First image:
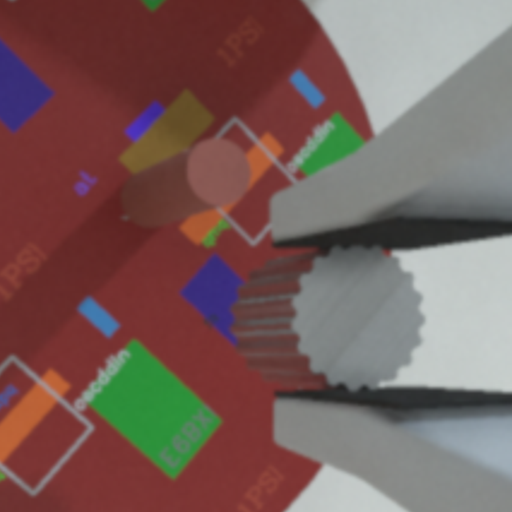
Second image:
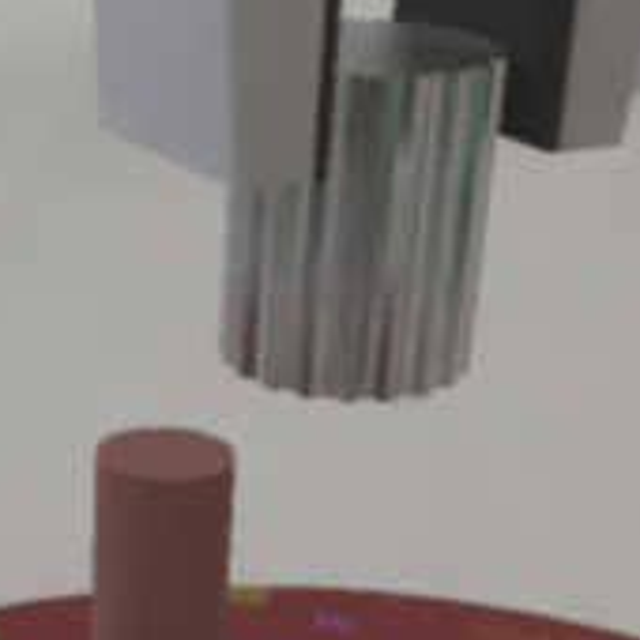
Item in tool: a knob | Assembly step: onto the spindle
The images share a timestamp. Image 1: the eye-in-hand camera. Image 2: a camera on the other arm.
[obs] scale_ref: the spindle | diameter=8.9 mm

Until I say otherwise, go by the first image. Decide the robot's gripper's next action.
Shift the knob 21.3 mm toward the top of the picture and 5.6 mm nearer to the camera. Then slide it straight on.
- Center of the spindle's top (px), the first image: (219, 171)
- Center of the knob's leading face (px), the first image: (291, 321)
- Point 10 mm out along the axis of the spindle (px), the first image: (247, 161)
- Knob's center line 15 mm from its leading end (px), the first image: (337, 318)
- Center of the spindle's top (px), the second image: (165, 452)
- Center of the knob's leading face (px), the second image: (343, 356)
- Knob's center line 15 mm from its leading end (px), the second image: (362, 143)
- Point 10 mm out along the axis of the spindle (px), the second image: (171, 298)
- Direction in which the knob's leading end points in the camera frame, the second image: [-0.01, 0.87, 0.49]
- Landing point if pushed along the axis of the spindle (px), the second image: (343, 361)
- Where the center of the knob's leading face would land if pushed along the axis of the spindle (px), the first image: (290, 321)
